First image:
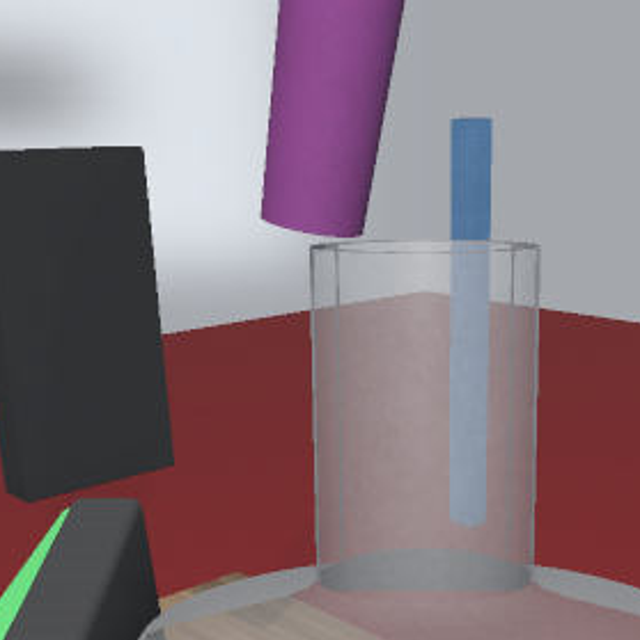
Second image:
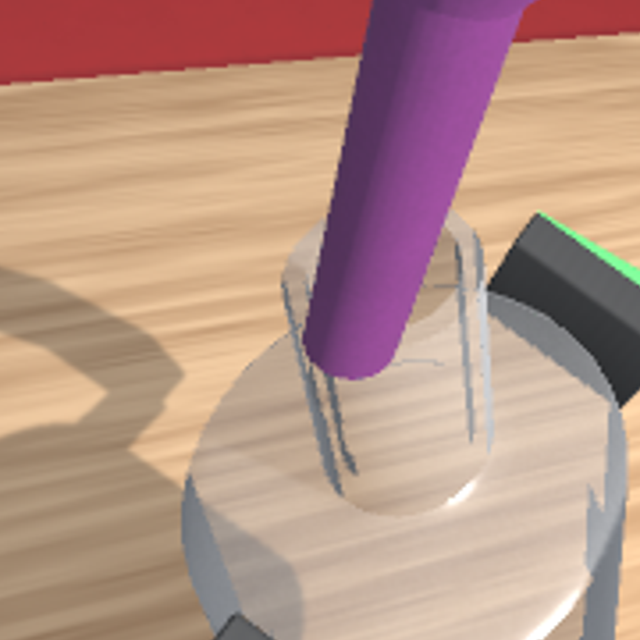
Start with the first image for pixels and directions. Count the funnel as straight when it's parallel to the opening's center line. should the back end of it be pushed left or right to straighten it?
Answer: left
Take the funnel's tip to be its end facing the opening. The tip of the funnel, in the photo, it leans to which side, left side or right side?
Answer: left
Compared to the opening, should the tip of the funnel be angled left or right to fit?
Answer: Right.
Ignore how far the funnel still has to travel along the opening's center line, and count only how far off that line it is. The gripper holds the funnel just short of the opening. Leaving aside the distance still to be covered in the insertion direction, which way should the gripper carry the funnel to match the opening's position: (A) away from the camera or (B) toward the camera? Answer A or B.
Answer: A
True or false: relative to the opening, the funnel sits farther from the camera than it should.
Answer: False
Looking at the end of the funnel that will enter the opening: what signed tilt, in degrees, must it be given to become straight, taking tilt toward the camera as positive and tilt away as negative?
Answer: 14°
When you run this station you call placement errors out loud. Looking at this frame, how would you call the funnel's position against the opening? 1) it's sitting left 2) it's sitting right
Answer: 1
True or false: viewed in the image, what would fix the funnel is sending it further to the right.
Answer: True
